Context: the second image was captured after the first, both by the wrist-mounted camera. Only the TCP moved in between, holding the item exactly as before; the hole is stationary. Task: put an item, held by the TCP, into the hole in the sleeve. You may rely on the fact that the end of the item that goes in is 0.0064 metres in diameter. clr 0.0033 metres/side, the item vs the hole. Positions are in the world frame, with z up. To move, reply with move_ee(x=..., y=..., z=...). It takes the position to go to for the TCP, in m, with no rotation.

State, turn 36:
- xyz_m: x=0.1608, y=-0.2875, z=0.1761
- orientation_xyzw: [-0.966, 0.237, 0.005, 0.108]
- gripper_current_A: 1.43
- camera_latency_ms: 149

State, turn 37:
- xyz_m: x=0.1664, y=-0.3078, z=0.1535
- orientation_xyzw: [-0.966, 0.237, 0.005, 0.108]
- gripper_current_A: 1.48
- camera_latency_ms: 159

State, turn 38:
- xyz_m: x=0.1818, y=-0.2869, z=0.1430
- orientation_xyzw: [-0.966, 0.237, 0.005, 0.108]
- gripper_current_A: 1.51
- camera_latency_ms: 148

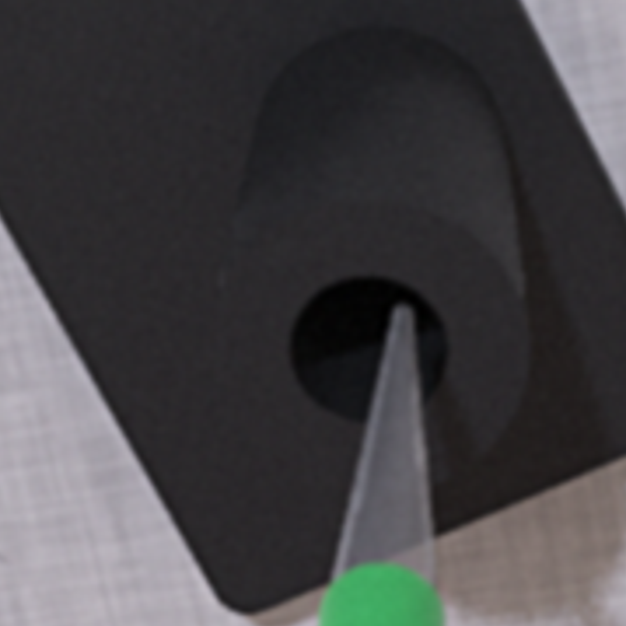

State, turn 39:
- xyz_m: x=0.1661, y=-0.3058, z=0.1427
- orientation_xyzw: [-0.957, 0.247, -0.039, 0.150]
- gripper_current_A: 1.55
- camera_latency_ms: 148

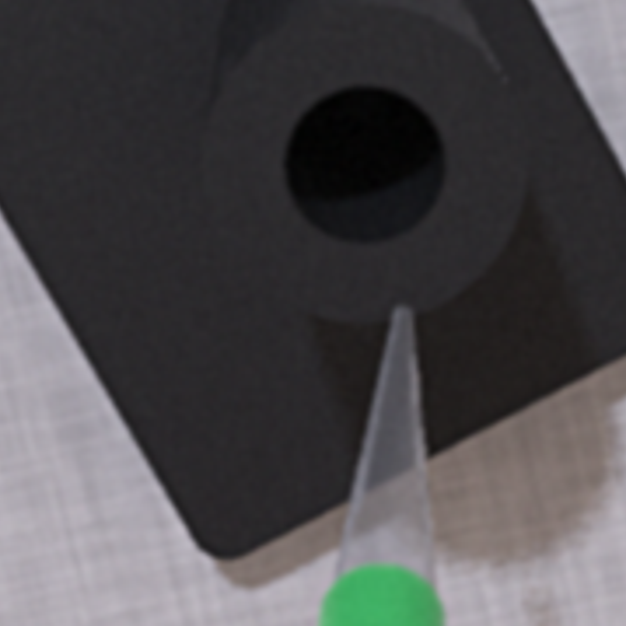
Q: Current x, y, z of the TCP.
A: x=0.1661, y=-0.3058, z=0.1427

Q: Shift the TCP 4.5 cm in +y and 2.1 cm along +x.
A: move_ee(x=0.1871, y=-0.2608, z=0.1427)
